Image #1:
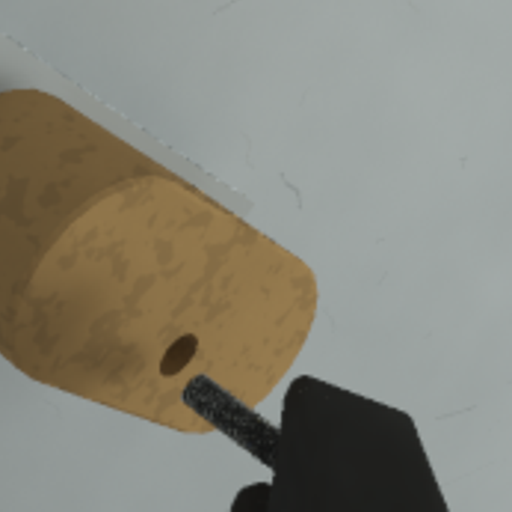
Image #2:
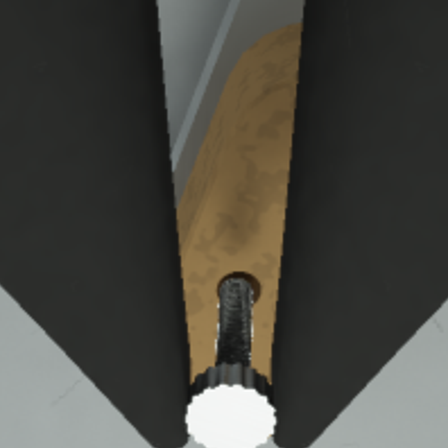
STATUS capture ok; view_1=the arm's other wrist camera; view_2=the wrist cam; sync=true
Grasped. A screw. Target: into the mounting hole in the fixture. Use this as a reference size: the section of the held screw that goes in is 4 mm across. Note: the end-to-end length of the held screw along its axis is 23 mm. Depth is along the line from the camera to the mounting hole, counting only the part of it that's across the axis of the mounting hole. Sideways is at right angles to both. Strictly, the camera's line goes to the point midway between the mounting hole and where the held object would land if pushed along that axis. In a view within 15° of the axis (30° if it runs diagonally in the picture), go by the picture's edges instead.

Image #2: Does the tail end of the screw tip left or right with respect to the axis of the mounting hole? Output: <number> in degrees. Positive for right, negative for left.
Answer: -2
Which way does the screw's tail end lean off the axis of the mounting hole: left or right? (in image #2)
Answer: left
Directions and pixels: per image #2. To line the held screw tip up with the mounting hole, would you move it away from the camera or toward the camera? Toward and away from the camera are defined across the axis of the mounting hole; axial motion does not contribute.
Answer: away
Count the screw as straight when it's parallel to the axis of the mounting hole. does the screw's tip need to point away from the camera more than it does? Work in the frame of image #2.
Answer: yes
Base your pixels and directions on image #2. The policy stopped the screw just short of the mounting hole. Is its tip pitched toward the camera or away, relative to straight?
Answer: Its tip is pitched toward the camera.
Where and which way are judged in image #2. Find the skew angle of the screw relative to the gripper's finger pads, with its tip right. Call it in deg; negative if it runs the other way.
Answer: 2
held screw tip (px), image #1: [193, 387]
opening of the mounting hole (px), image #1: [178, 355]
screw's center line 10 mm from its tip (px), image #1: [265, 441]
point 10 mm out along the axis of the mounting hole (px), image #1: [245, 406]
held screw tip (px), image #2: [236, 290]
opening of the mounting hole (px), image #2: [239, 290]
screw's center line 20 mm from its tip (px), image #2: [231, 398]
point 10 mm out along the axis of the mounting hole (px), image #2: [239, 335]
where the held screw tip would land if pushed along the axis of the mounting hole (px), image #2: [236, 268]
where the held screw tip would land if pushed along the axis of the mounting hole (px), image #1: [158, 360]
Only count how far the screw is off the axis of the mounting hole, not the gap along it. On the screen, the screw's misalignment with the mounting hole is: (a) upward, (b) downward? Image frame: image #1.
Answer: (b) downward
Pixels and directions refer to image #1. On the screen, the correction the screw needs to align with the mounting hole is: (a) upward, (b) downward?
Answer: (a) upward
